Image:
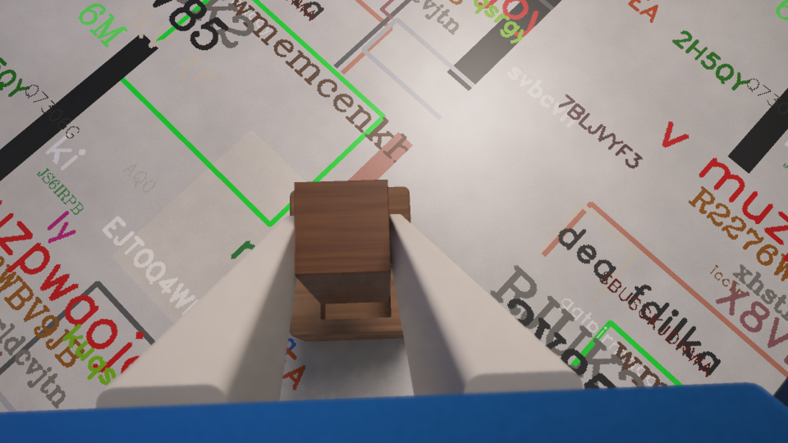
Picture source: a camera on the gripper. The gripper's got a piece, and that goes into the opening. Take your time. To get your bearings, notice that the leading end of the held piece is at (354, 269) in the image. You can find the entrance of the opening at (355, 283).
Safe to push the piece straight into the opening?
Yes. It's lined up and straight, so slide it straight in.

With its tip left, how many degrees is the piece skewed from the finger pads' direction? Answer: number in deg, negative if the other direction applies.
-3

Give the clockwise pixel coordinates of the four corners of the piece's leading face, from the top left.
(320, 237), (386, 235), (388, 301), (321, 304)

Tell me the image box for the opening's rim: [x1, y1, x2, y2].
[320, 248, 391, 319]

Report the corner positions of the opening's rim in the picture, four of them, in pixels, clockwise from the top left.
(320, 250), (388, 248), (391, 317), (320, 319)

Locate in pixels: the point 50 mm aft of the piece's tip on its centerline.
(346, 241)

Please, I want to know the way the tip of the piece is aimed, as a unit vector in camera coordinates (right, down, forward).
[-0.02, 0.24, 0.97]

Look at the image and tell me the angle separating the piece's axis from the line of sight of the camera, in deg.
10 degrees

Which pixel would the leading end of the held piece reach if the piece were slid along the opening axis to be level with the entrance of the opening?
(358, 283)
